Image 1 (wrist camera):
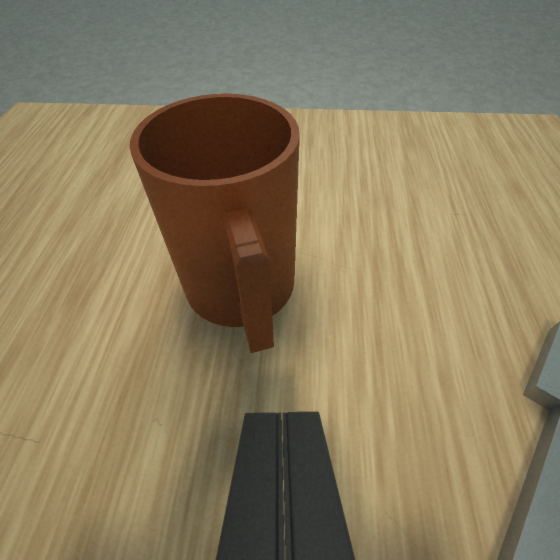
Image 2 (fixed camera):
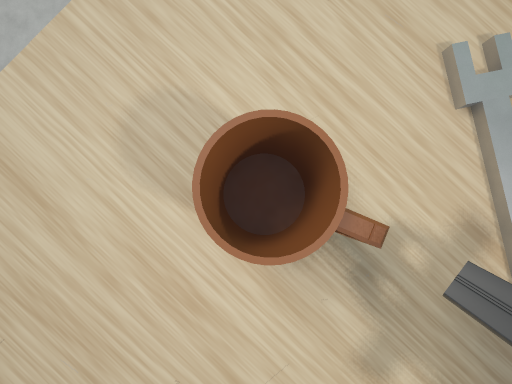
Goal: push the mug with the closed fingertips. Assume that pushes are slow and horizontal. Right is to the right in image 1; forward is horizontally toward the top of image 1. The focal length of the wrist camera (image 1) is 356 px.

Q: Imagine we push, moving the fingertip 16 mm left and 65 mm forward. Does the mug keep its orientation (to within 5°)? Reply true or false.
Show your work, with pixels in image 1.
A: The push goes from [282, 430] to [242, 266].
In image 1, it goes mostly up.
The center of mass is at [233, 237]. Projected to the push's height, it's at [228, 201].
The push's line passes through the center of mass.
Pushing up, through the center of mass, slides it with almost no turn.
Answer: true
